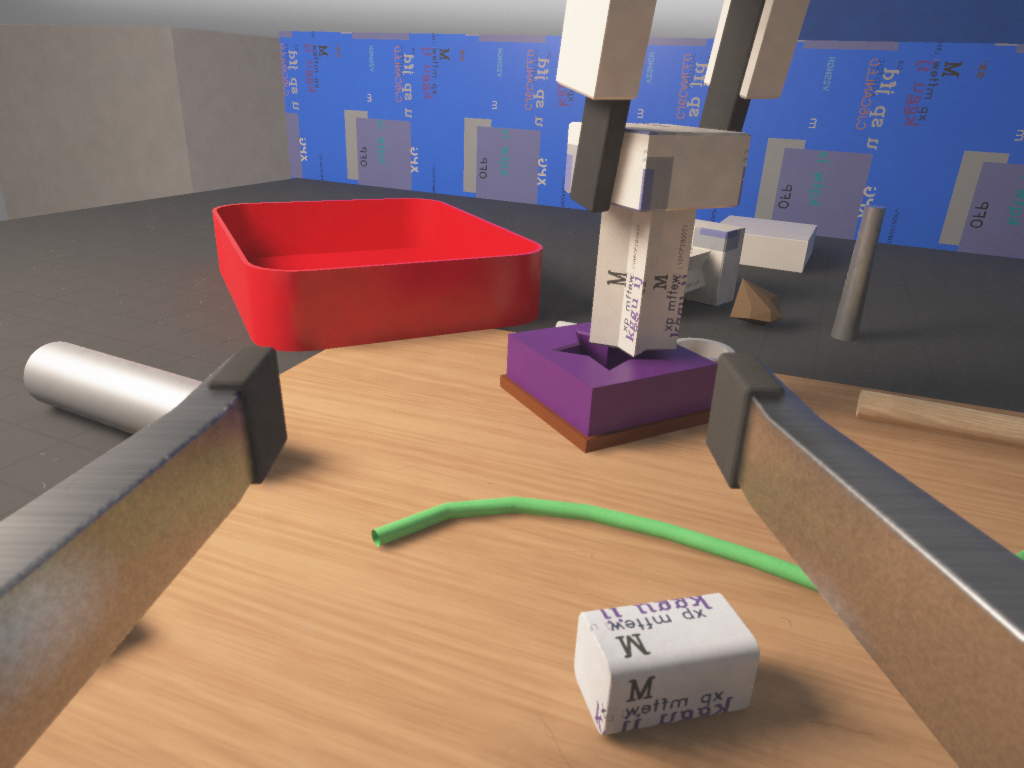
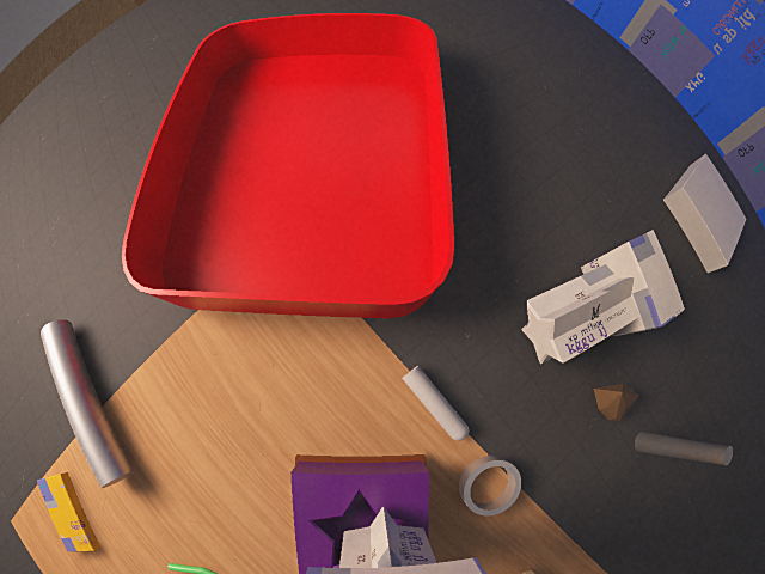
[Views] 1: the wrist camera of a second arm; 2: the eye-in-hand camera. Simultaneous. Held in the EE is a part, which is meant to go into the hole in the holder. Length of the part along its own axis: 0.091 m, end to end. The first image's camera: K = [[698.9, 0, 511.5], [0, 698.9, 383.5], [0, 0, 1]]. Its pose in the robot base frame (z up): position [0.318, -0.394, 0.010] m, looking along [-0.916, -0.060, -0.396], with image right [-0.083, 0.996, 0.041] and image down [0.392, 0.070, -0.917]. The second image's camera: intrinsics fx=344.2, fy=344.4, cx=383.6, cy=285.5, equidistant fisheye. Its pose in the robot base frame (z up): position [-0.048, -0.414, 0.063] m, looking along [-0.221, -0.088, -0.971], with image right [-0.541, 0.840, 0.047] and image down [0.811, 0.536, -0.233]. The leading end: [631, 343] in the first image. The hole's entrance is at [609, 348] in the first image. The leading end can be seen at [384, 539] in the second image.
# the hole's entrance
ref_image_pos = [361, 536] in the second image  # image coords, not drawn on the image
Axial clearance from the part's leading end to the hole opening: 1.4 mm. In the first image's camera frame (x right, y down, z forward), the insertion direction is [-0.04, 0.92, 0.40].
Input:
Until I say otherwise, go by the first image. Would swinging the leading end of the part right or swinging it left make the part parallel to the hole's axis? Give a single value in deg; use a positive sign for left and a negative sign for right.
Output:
0
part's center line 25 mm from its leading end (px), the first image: [638, 288]
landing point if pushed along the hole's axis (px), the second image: [384, 538]
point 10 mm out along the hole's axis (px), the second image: [361, 545]
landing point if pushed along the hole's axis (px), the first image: [631, 346]
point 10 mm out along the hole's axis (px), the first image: [611, 326]

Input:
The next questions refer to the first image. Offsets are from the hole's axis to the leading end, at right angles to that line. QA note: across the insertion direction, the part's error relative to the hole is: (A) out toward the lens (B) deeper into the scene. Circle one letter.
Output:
B
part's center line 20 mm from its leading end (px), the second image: [386, 560]

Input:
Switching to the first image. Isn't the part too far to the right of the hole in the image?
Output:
Yes
